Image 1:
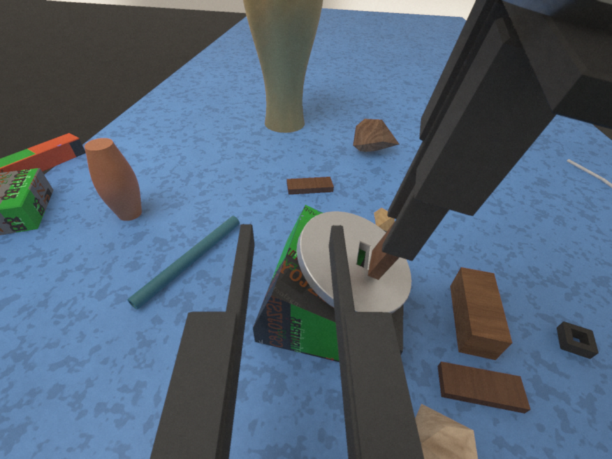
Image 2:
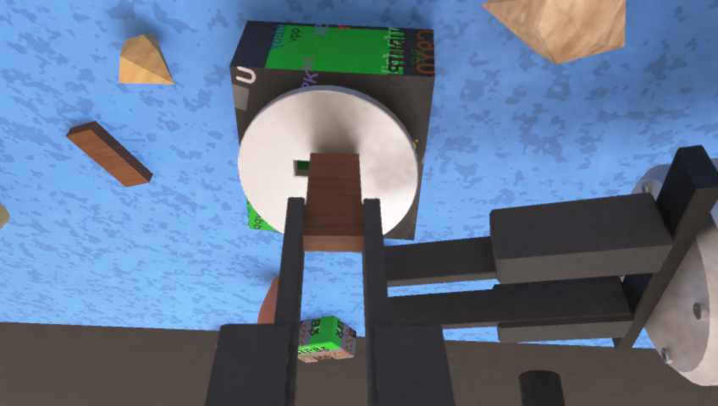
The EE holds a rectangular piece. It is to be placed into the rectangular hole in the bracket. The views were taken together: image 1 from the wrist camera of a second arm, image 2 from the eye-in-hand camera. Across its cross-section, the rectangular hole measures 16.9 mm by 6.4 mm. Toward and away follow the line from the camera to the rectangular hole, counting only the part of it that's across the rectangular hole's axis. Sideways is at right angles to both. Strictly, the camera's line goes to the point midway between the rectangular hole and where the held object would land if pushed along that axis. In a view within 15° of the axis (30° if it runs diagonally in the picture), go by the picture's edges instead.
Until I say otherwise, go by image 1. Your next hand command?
Tilt the rectangular piece's tail end 7° to the far side, pivoting on its leading end. Shift the rectangular piece 7.8 mm left and 3.3 mm to the far side. Then push it straight in.
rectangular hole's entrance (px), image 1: x=363, y=254
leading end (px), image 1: x=375, y=264
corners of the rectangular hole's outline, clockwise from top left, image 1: x=360, y=241, x=370, y=246, x=367, y=269, x=356, y=264
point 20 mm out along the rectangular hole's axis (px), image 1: x=383, y=231
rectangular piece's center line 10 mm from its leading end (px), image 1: x=383, y=254
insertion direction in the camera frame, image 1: [-0.35, 0.63, 0.69]
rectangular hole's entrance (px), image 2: x=318, y=170
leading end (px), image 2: x=334, y=160
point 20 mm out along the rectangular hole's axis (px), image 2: x=309, y=201
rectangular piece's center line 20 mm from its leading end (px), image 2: x=334, y=196
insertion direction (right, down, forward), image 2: [0.08, -0.56, 0.82]
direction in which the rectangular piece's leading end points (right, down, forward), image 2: [-0.03, -0.63, 0.78]
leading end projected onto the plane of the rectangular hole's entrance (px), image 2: x=335, y=156
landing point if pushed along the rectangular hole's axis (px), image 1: x=372, y=267
